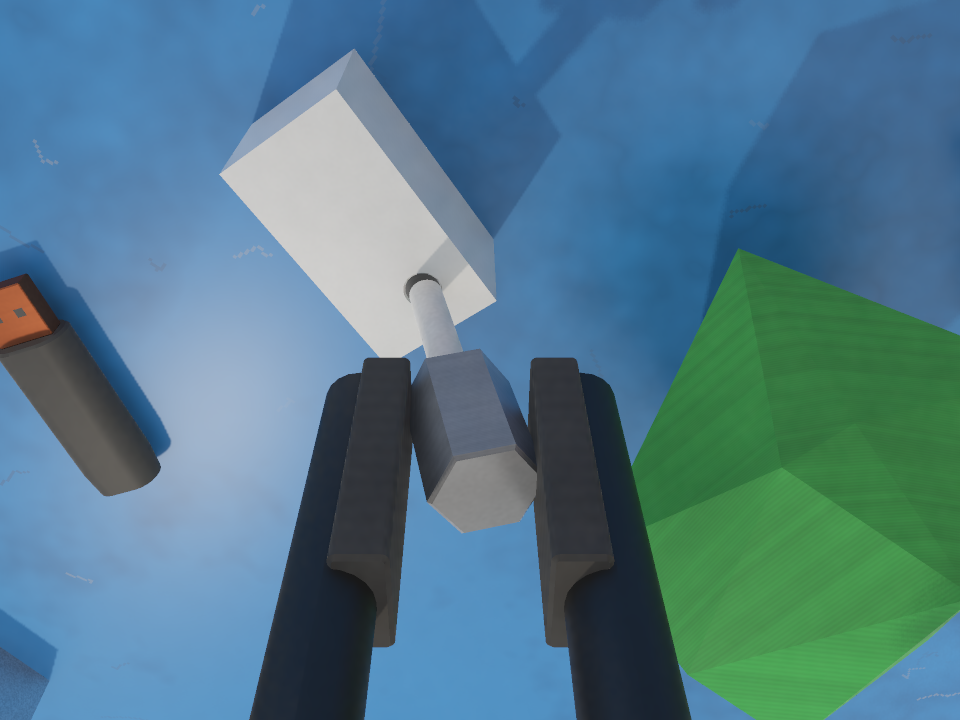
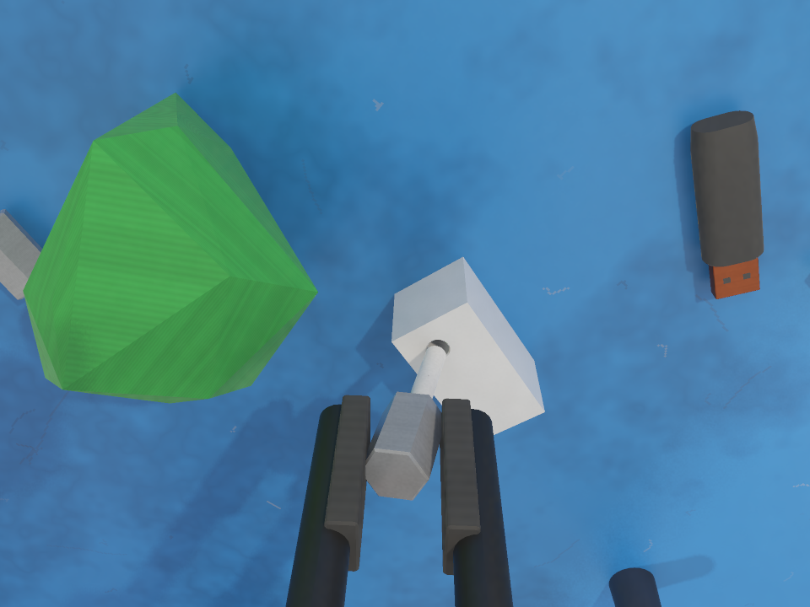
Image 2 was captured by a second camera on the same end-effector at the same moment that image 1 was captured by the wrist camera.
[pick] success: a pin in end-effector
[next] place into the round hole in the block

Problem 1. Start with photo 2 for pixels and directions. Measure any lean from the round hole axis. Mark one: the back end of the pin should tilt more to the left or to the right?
right
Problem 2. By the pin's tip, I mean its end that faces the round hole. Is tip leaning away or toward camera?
away
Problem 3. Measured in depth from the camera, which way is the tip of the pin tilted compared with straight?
Away from the camera
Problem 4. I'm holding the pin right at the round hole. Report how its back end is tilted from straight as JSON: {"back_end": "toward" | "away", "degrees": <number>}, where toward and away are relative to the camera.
{"back_end": "toward", "degrees": 3}
